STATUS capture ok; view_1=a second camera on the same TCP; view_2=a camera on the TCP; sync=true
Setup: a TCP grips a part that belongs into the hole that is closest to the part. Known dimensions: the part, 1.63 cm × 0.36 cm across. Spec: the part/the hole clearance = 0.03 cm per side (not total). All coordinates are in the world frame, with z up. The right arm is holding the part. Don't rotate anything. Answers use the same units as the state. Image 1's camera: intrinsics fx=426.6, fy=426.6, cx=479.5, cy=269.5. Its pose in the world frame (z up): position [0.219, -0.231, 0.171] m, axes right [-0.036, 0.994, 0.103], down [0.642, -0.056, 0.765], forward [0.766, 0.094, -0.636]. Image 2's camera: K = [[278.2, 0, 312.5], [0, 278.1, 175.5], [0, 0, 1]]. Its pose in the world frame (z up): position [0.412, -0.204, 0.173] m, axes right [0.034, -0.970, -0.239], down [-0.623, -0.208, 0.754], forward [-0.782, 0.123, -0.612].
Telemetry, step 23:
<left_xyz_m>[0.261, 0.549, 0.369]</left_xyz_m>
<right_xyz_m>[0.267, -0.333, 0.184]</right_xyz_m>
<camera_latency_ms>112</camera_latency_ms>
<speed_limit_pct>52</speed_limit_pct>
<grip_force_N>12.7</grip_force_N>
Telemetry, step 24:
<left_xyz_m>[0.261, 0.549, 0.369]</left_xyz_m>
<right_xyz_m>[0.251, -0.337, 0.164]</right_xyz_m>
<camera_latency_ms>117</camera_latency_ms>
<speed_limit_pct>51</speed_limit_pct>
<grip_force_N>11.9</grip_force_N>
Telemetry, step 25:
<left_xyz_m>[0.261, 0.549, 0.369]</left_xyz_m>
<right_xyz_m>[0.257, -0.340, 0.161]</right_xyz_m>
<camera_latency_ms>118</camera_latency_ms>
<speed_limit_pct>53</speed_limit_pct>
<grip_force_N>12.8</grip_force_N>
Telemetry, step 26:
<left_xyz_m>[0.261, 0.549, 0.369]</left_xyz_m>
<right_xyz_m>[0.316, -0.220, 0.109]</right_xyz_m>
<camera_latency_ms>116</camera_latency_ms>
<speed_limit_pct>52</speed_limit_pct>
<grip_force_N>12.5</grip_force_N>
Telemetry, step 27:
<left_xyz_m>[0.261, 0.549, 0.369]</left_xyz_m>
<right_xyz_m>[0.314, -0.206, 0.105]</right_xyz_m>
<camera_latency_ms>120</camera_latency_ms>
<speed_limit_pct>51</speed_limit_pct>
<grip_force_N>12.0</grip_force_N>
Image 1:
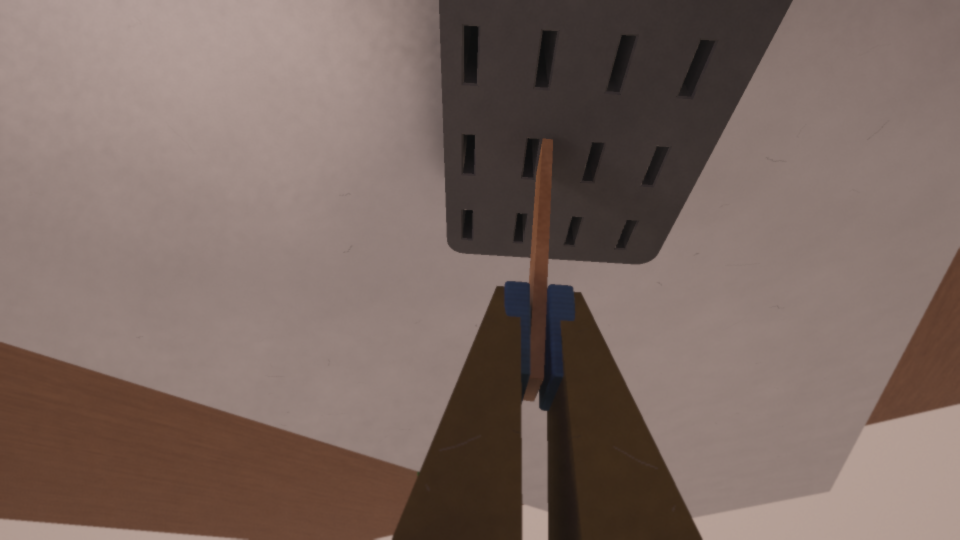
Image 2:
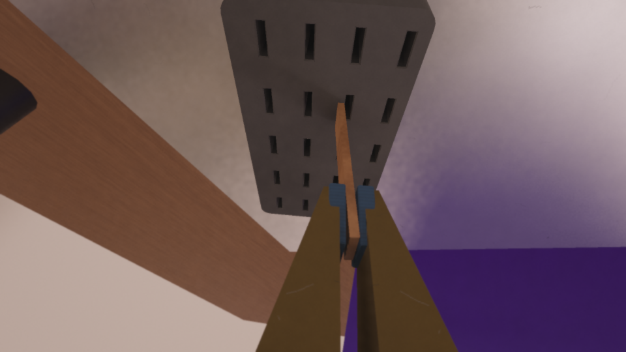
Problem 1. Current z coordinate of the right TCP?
0.105 m
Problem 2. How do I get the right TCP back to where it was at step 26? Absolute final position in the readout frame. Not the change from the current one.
[0.316, -0.220, 0.109]
